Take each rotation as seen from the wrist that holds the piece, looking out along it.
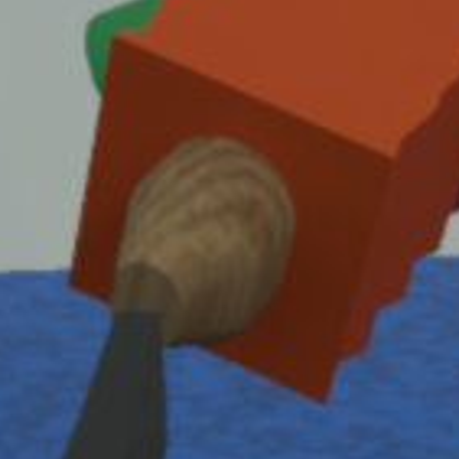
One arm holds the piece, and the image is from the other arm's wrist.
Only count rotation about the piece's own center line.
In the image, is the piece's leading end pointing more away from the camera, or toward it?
toward
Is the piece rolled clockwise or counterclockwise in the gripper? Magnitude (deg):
clockwise, 16 deg
